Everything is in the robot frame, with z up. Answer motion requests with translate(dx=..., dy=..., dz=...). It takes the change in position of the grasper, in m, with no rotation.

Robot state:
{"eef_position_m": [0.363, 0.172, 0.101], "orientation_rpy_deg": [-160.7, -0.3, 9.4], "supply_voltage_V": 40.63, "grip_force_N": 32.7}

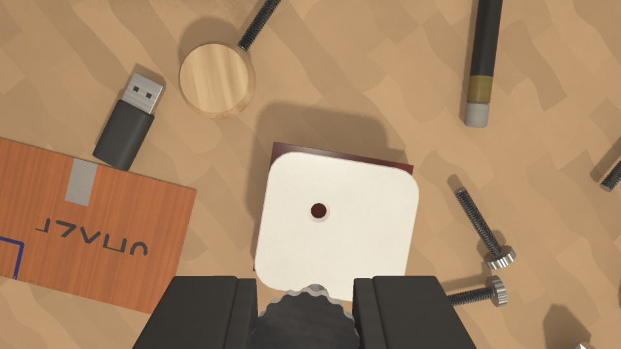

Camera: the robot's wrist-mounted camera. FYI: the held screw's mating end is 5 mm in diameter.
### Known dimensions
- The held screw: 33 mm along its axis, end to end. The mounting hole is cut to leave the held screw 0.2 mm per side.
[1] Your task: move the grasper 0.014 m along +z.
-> translate(dx=0.000, dy=0.000, dz=0.014)
